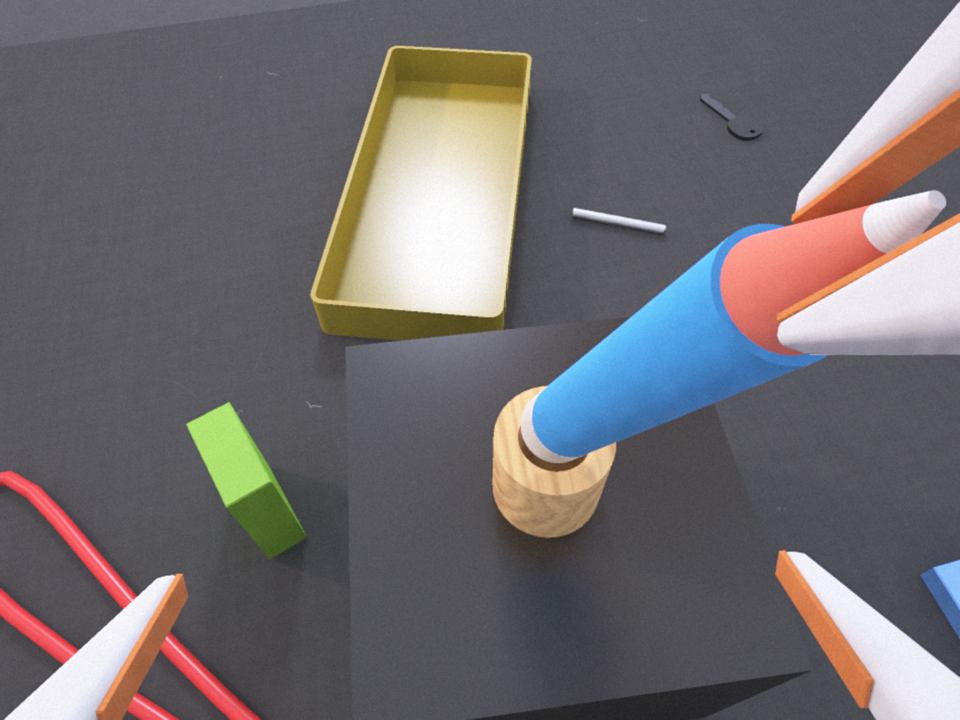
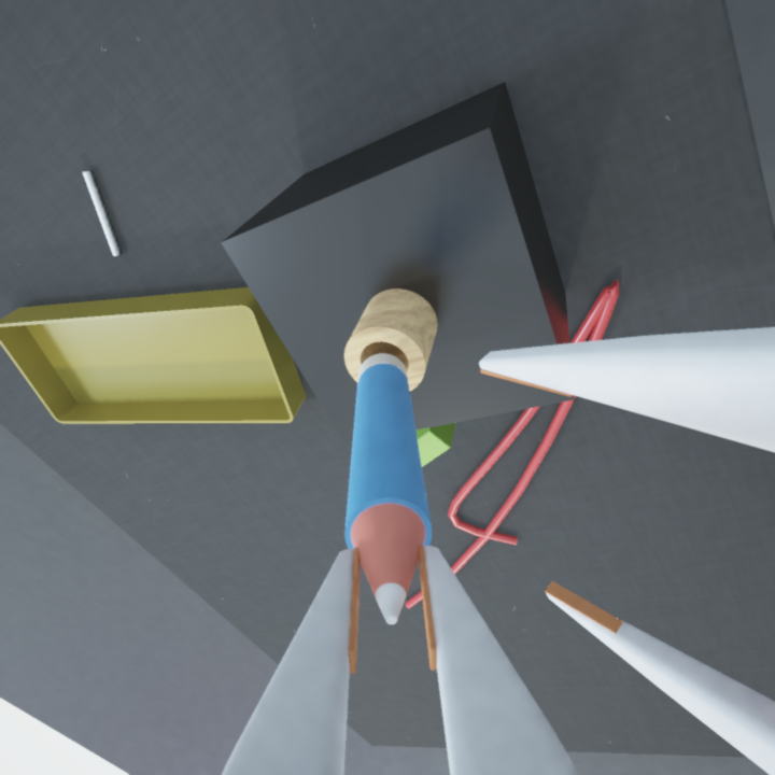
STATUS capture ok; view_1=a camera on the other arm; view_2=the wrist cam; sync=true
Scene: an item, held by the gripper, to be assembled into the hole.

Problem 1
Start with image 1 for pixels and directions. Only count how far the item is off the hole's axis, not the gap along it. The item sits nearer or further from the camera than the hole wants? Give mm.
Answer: Nearer, 1.3 mm.
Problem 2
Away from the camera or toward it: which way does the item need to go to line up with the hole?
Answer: away
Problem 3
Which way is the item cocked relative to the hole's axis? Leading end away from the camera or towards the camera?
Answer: Away
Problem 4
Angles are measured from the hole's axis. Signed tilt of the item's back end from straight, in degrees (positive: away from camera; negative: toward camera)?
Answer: -15.4°
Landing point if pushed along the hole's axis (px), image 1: (552, 441)
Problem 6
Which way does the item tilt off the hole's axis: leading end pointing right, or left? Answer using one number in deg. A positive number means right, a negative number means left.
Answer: -14.6
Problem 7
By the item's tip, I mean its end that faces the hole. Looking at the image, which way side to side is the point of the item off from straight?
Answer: Left
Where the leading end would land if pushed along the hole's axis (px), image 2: (387, 363)
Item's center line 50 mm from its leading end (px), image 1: (630, 382)
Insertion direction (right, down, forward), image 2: [0.22, -0.60, 0.77]
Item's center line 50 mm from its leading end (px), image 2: (384, 434)
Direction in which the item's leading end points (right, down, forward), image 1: [-0.18, 0.27, 0.95]
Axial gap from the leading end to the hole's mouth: 8.3 mm
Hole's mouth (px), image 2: (384, 362)
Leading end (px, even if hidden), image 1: (554, 427)
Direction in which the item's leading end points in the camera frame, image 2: [-0.02, -0.37, 0.93]
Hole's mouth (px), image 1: (554, 437)
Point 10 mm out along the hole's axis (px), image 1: (558, 420)
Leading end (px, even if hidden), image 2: (382, 375)
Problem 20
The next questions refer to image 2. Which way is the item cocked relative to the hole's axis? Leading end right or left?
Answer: Left
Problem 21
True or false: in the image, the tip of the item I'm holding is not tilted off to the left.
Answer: False
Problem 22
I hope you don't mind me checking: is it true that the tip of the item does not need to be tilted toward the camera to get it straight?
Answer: No
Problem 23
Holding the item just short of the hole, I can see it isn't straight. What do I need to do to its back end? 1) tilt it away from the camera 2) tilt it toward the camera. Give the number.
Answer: 1
